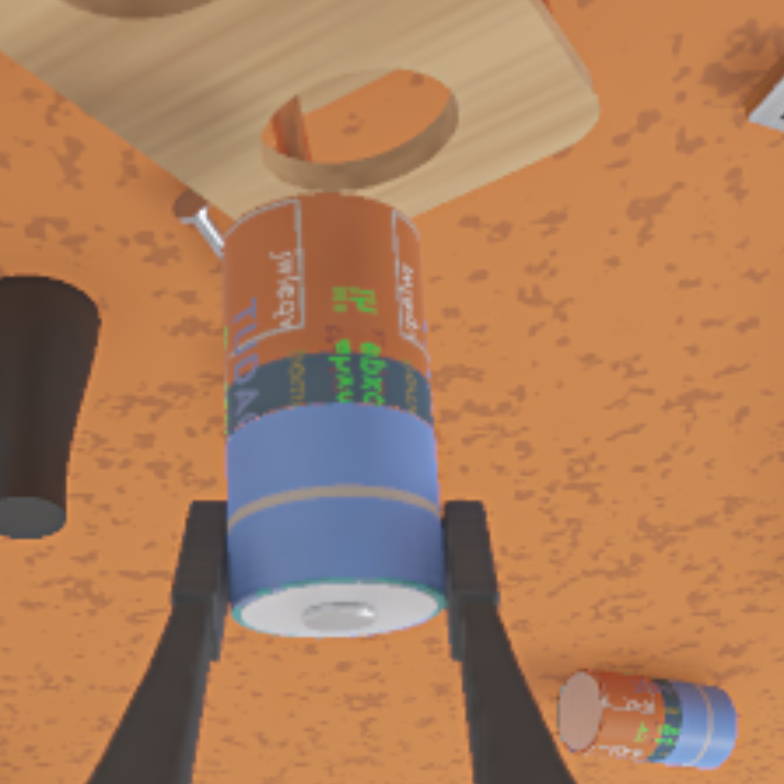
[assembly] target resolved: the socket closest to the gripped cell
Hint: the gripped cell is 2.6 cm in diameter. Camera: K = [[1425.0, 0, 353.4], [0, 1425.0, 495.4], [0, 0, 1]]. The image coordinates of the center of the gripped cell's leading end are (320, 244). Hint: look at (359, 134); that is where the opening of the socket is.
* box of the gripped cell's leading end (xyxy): [221, 190, 418, 291]
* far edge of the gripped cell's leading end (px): (332, 291)
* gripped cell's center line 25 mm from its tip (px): (329, 419)
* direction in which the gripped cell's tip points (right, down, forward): [-0.05, -0.94, 0.34]
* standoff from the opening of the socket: 15.9 mm
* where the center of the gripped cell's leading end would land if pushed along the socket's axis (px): (298, 143)
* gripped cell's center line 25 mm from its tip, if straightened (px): (357, 416)
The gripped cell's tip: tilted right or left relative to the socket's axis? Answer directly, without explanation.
right
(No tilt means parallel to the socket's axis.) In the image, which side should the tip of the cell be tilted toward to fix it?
Left
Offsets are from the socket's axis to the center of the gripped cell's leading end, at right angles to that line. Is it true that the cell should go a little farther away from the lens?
Yes
